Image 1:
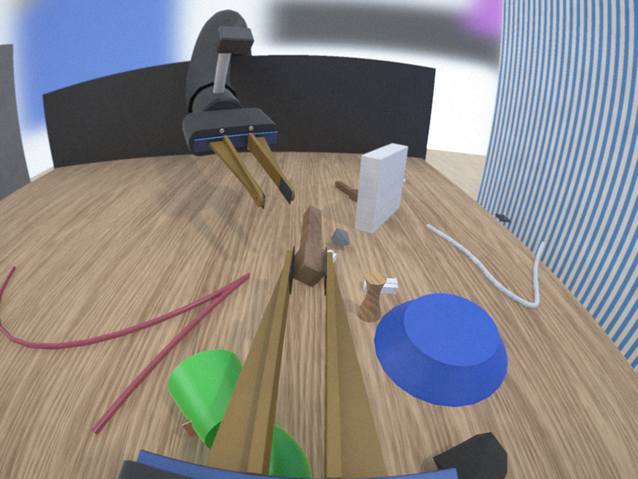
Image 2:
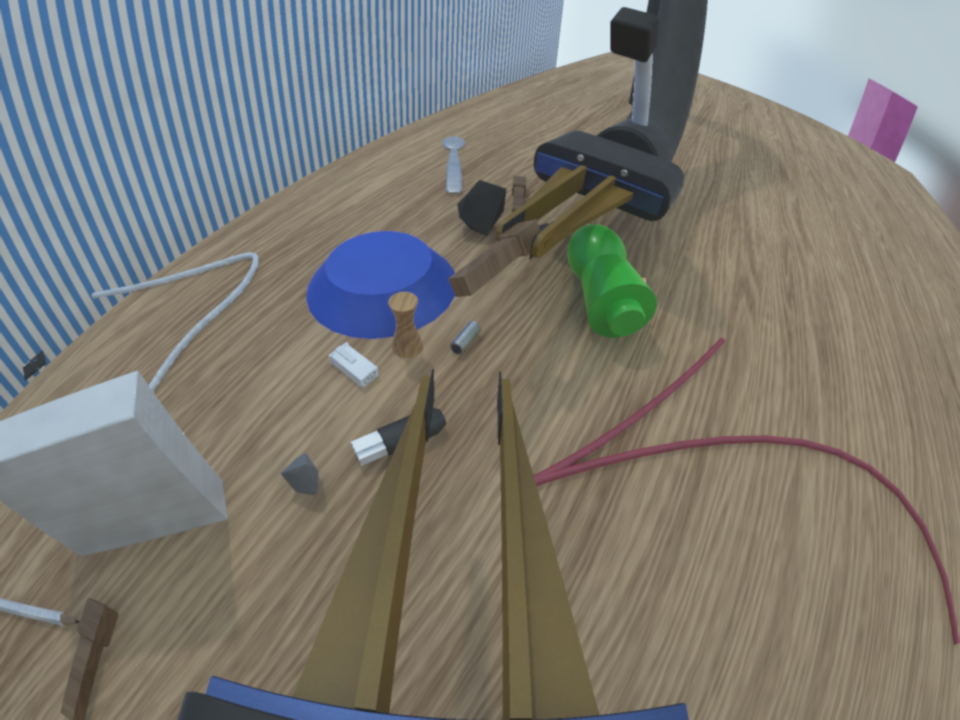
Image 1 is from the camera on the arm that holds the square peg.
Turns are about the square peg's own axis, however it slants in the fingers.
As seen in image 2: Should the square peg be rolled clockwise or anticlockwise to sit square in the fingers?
Clockwise

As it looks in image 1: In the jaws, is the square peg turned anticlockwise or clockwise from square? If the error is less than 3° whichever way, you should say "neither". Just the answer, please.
Clockwise
